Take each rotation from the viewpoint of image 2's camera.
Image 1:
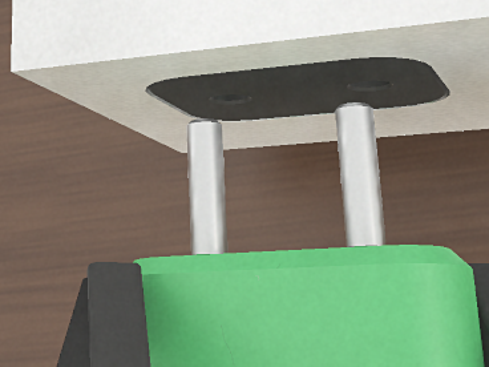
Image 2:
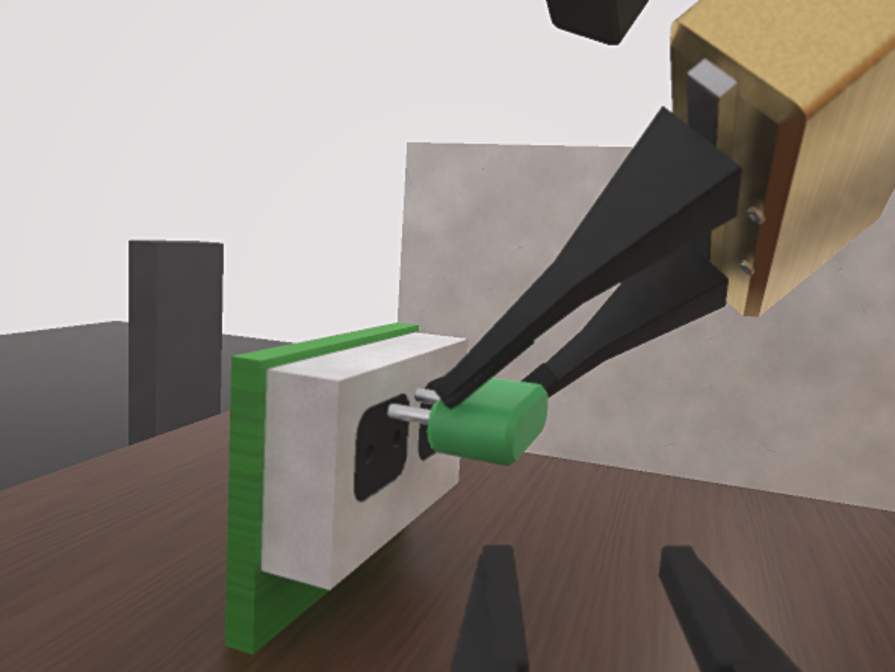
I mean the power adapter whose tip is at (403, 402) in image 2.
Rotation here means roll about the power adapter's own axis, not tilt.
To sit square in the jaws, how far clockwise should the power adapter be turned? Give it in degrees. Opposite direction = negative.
+29
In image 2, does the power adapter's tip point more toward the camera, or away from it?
Away
